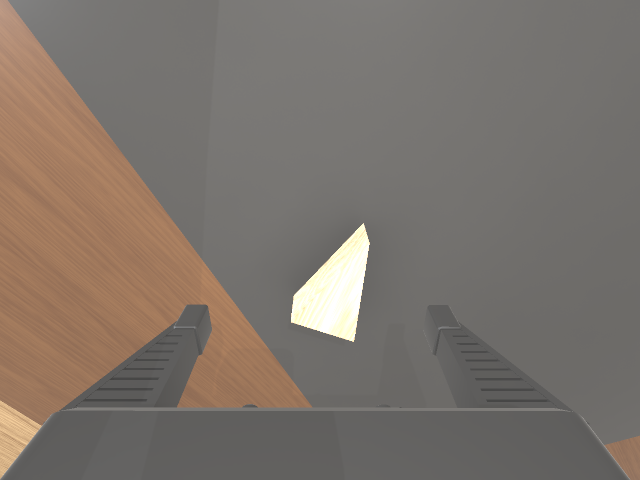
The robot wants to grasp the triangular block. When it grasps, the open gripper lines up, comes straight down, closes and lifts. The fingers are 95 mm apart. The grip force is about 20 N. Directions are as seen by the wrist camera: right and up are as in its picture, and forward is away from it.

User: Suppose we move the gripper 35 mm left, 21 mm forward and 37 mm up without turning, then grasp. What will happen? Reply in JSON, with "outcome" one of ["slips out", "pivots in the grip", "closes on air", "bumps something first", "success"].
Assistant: {"outcome": "bumps something first"}

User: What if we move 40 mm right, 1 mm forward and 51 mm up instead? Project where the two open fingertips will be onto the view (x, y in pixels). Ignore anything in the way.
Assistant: (301, 203) and (514, 204)

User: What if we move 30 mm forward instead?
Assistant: (228, 304) and (407, 305)
